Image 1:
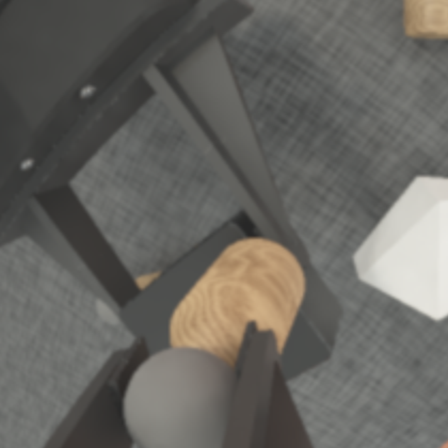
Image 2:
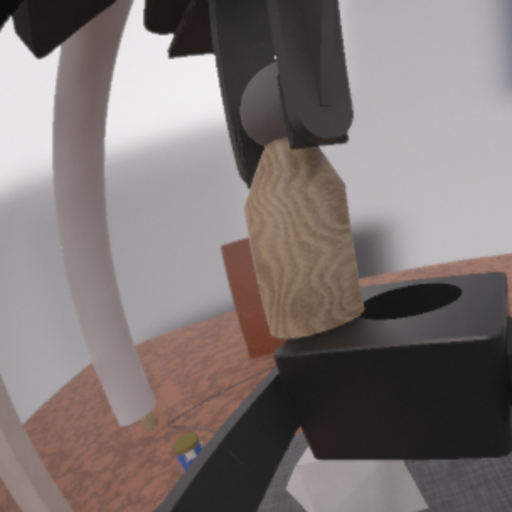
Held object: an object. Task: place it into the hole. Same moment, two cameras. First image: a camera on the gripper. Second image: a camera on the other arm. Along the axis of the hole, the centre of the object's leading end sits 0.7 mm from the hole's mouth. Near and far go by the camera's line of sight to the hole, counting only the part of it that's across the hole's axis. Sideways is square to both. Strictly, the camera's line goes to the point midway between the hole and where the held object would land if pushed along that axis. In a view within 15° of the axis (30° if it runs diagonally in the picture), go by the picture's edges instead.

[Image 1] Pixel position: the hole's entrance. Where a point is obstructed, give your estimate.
(224, 344)

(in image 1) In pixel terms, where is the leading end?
(259, 281)

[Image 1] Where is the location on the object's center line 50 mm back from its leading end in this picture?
(202, 378)

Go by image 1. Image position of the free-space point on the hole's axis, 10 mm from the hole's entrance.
(214, 359)

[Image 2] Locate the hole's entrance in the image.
(408, 299)

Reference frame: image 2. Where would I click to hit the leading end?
(317, 320)

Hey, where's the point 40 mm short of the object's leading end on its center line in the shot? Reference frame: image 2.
(292, 177)

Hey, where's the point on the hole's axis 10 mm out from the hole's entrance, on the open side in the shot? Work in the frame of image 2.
(402, 265)

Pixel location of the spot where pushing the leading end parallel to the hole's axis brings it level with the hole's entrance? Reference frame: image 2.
(318, 322)

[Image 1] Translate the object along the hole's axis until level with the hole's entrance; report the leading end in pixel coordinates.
(259, 280)

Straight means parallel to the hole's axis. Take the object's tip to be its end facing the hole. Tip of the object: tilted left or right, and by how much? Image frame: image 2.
Left by 2°

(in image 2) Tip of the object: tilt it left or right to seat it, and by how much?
Right by 2°

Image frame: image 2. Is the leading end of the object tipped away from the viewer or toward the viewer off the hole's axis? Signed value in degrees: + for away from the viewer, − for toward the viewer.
-1
